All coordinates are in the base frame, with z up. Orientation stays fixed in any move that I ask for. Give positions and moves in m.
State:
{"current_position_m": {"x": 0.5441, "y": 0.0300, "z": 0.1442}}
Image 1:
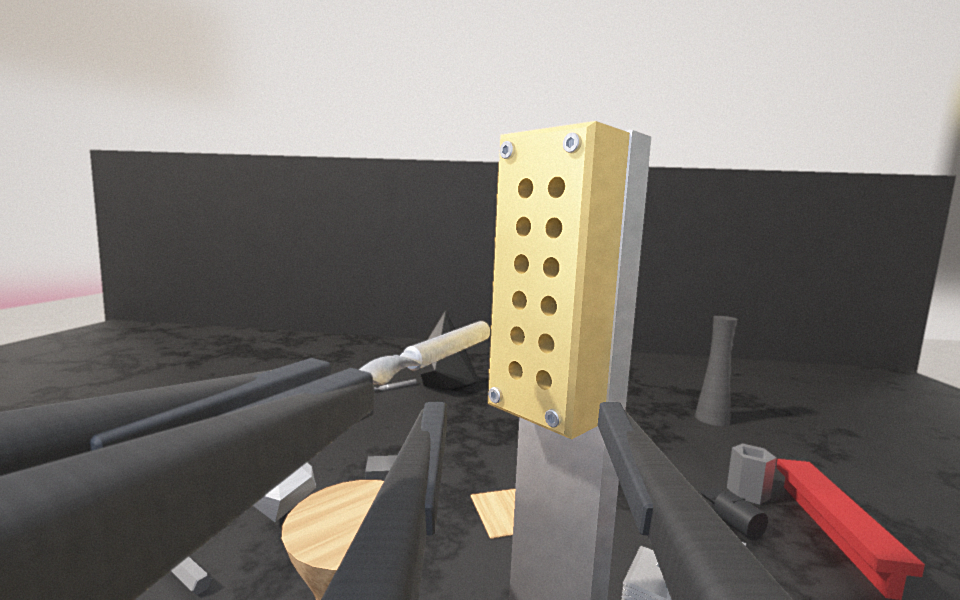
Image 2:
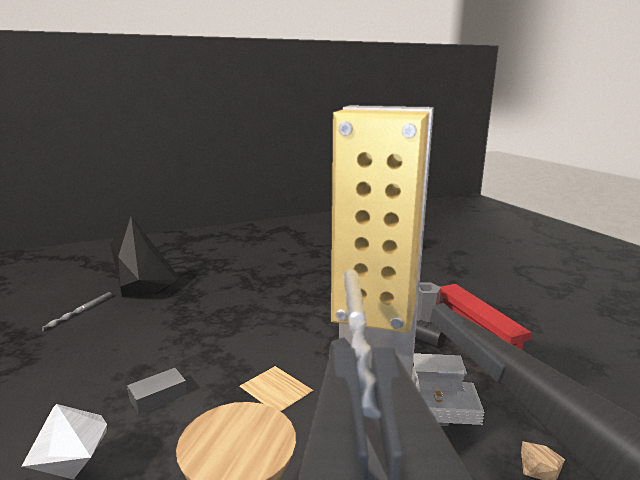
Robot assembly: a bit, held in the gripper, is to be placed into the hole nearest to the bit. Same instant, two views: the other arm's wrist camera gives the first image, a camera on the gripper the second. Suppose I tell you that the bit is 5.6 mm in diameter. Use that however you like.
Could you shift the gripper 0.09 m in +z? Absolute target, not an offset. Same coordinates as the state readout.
{"x": 0.5441, "y": 0.0300, "z": 0.2342}
